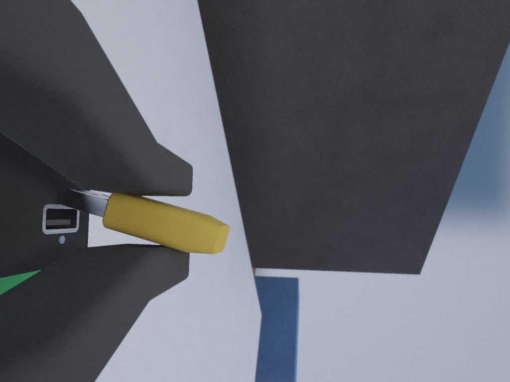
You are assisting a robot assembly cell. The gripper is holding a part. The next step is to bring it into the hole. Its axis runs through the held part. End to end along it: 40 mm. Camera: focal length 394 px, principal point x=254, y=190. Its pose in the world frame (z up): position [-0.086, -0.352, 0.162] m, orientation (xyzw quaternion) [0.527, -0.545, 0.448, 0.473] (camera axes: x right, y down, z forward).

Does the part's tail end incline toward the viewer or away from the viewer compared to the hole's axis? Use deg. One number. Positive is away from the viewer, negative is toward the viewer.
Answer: -1
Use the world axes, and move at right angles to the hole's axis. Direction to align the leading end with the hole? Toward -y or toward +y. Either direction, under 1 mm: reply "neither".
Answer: neither
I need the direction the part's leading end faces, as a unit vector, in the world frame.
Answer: [0.24, -0.03, -0.97]
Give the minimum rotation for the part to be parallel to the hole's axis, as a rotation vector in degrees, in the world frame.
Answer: [2, 14, 0]
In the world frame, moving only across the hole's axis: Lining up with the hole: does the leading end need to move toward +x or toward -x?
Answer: -x
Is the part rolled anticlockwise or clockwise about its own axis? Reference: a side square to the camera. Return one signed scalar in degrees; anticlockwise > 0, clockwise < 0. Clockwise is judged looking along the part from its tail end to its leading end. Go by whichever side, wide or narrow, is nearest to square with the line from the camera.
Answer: 6
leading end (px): x=78, y=197
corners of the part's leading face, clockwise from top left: x=66, y=187, x=93, y=191, x=89, y=207, x=61, y=205
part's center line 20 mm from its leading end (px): x=148, y=218
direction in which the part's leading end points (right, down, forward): [-0.95, -0.25, 0.17]
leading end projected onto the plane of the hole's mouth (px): x=63, y=197
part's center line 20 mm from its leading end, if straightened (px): x=151, y=199
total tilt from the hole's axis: 14°
